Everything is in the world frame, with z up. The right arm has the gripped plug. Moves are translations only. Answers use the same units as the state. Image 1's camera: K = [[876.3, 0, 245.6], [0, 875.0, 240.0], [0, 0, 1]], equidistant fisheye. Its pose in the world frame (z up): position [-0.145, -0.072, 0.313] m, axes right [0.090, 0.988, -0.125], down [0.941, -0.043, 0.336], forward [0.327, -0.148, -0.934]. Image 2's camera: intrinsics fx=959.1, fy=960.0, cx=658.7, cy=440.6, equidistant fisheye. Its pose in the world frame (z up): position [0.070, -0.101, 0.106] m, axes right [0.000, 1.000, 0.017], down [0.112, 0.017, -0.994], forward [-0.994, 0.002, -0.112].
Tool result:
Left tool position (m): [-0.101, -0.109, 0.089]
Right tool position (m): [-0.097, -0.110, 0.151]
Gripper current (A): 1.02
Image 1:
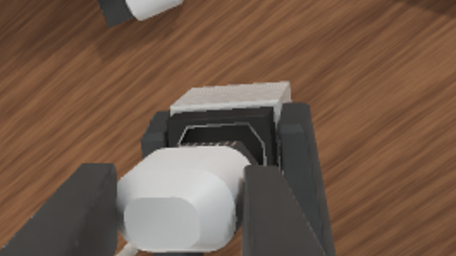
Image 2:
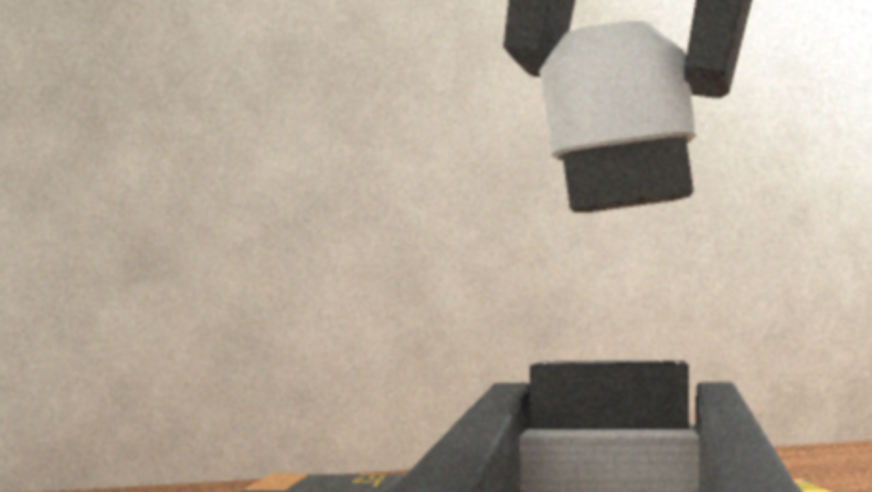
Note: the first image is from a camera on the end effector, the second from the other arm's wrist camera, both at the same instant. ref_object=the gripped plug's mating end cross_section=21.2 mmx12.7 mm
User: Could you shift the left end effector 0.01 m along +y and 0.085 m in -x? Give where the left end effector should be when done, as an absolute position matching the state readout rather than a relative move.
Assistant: [-0.186, -0.099, 0.089]
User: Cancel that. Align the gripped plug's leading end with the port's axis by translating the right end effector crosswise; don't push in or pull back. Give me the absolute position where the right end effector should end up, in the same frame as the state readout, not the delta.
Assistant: [-0.094, -0.113, 0.151]
